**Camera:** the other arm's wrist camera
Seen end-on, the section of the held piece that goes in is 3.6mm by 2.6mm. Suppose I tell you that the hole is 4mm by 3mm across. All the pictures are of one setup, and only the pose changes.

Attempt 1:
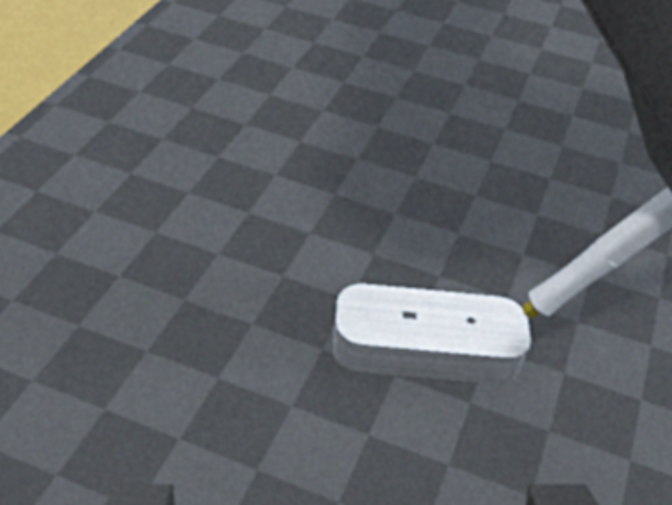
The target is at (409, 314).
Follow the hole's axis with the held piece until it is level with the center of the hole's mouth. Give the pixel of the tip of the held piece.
(519, 329)

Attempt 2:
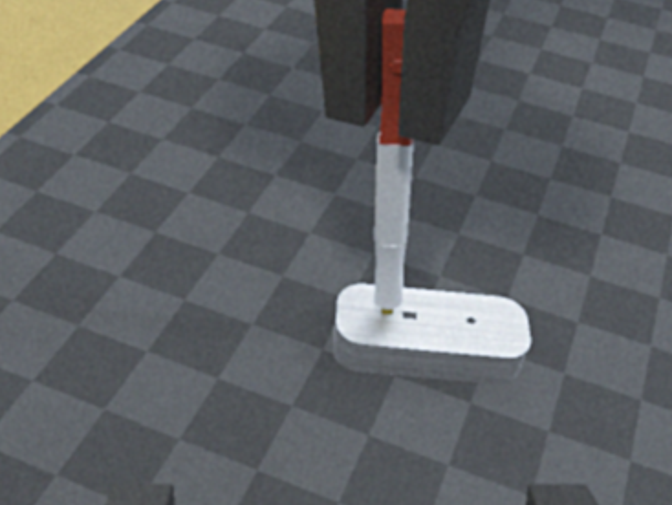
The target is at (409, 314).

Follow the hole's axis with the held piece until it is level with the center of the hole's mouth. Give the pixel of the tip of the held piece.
(386, 313)

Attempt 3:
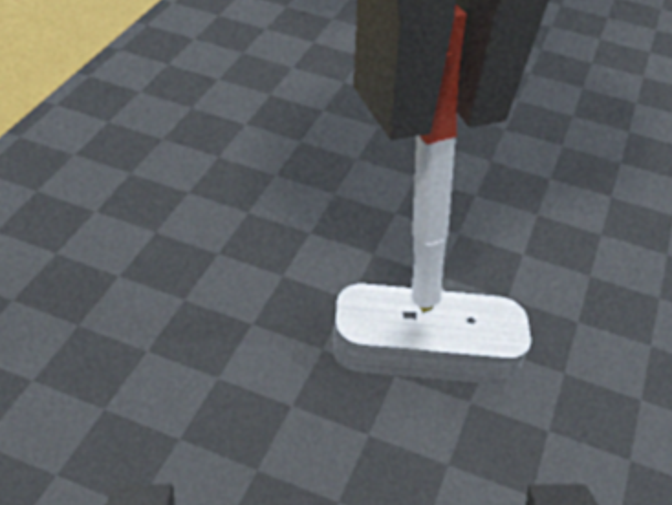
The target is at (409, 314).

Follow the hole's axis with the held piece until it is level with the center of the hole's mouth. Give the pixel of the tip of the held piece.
(423, 319)

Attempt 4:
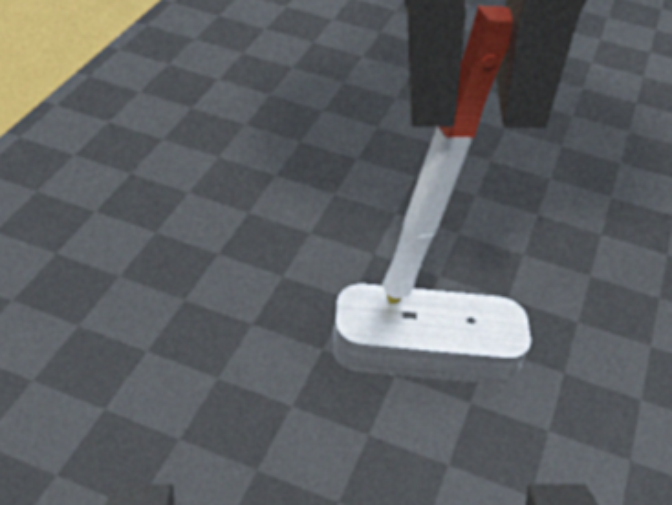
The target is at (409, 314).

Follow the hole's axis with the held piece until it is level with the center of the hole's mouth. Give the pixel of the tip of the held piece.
(392, 302)

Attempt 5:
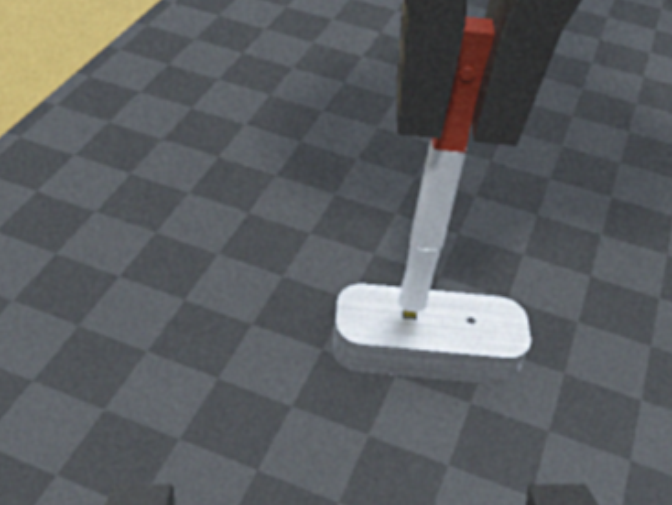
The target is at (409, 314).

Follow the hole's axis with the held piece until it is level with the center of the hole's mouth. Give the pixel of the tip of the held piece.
(409, 314)

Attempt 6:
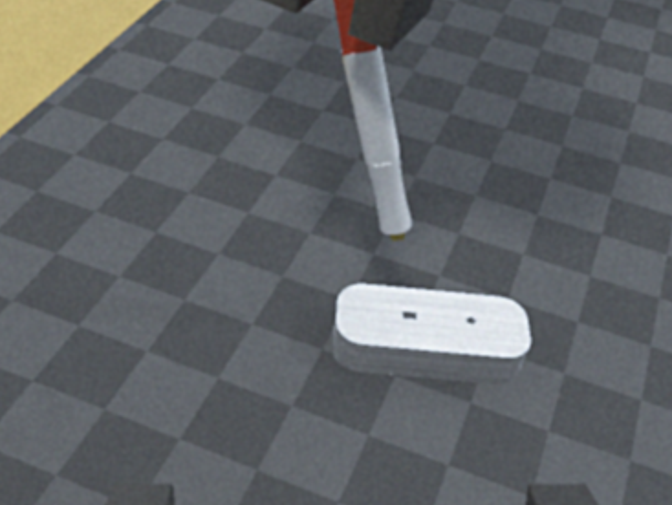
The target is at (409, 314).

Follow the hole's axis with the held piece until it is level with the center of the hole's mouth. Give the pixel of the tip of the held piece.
(386, 301)

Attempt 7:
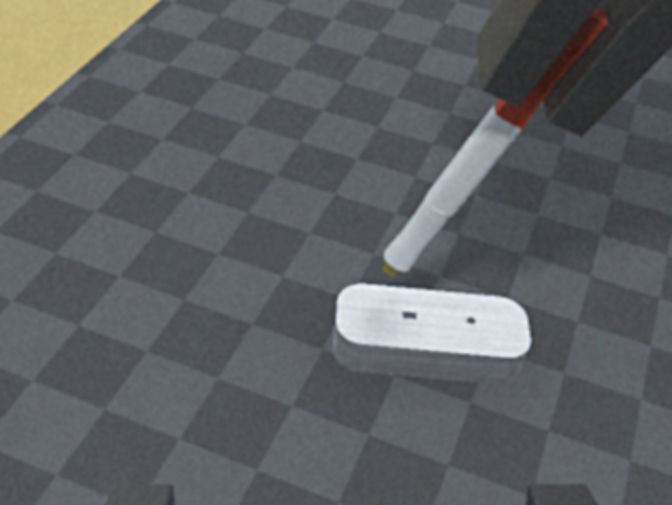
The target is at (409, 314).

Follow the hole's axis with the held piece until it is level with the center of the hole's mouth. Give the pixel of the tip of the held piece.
(384, 292)

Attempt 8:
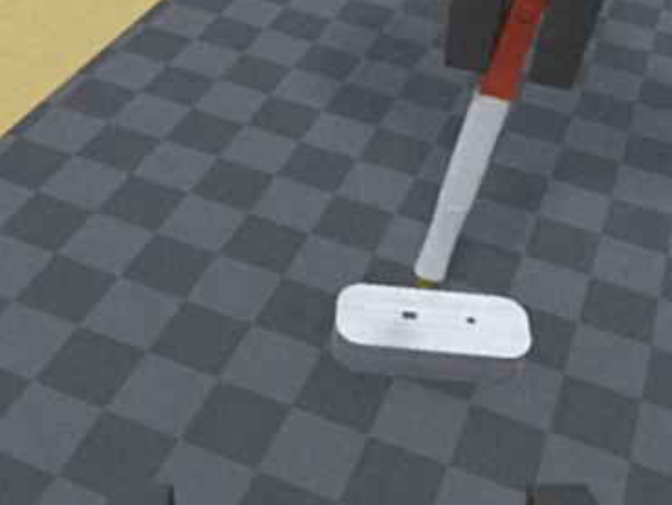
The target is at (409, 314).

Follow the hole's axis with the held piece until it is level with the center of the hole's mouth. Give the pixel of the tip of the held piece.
(418, 309)
